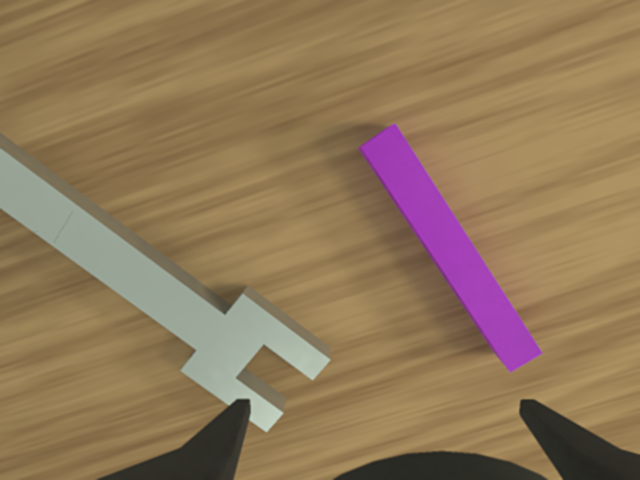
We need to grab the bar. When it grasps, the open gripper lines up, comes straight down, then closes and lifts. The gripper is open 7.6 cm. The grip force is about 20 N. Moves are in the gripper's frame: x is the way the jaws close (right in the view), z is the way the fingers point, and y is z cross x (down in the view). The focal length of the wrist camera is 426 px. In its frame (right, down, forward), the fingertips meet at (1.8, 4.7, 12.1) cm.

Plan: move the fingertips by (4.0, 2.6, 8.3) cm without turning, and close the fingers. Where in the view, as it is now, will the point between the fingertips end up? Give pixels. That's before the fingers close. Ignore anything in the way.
(442, 355)

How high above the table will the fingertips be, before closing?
0.8 cm

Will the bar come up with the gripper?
No.

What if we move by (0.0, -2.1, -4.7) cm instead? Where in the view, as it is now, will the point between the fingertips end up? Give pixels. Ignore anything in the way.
(426, 460)

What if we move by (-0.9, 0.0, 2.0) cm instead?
(349, 371)

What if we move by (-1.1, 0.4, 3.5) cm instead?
(340, 361)

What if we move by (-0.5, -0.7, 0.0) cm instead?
(368, 383)

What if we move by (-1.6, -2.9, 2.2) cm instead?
(327, 285)

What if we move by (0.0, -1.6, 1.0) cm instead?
(381, 340)
